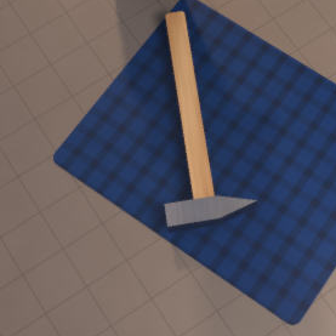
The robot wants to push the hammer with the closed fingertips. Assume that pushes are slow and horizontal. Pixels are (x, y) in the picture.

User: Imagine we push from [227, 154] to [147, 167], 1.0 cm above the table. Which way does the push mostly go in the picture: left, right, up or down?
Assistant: left

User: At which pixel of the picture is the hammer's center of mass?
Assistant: [201, 197]

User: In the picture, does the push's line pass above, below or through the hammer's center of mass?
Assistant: Above it

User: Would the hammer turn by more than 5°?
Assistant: Yes.
